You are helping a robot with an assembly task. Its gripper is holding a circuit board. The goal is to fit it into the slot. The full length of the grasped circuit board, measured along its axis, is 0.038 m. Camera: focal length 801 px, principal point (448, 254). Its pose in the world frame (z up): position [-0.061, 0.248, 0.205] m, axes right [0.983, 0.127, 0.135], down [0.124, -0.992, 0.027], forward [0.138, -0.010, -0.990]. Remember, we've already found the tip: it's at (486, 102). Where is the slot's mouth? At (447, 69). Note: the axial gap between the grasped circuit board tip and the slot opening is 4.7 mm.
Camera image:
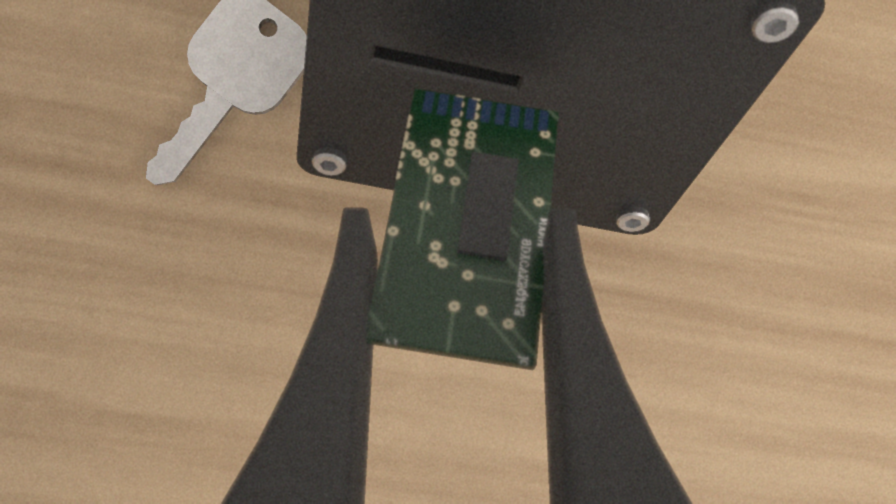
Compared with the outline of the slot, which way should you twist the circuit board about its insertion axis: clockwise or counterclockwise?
Twist it clockwise.
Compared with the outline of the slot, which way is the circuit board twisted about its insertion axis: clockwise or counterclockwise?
It's twisted counterclockwise.
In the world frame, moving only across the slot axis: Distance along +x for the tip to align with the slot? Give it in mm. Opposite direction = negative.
-5.9
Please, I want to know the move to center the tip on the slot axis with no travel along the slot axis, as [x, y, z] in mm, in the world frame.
[-5.9, 0.4, 0.2]
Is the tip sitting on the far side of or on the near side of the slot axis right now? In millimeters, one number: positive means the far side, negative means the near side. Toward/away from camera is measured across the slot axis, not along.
1.2
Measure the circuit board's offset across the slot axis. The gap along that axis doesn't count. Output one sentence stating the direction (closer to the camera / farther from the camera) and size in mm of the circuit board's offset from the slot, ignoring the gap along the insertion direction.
The circuit board is 1.2 mm farther from the camera.
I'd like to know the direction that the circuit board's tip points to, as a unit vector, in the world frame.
[0.09, 0.87, -0.49]
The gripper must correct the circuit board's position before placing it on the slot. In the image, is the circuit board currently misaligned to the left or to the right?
To the right
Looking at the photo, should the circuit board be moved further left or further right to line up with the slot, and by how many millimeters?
Further left, 5.8 mm
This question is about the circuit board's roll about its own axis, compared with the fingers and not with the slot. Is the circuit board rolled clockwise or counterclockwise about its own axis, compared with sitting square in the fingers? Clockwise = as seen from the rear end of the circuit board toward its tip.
clockwise
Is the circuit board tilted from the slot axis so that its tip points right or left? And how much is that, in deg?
right, 3°
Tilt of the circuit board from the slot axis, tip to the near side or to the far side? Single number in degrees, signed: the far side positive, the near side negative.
-4
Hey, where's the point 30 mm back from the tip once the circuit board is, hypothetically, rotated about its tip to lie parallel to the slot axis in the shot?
(474, 287)
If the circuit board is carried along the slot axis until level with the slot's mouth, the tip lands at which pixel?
(487, 78)
